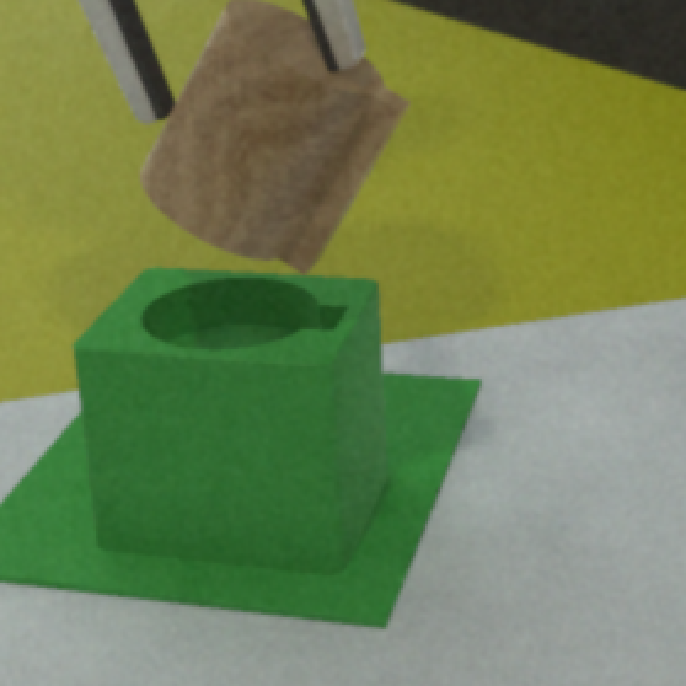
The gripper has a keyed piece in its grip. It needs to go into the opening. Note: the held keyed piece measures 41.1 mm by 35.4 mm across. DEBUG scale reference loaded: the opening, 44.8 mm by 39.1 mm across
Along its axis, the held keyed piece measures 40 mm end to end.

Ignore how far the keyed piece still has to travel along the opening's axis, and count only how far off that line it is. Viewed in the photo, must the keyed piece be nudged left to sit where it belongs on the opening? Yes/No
No
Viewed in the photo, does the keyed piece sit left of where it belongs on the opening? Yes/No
Yes
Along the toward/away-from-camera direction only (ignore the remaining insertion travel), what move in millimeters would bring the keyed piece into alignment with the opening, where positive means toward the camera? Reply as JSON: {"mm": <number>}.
{"mm": -7.3}
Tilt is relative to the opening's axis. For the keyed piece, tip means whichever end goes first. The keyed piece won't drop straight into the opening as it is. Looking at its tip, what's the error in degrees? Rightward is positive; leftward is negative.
-30°
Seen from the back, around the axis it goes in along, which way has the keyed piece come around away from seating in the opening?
Clockwise
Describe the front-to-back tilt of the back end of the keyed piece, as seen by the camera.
Leaning toward the camera
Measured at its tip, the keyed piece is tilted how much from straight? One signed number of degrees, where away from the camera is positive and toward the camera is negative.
+7°
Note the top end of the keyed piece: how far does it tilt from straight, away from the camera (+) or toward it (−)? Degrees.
-7°
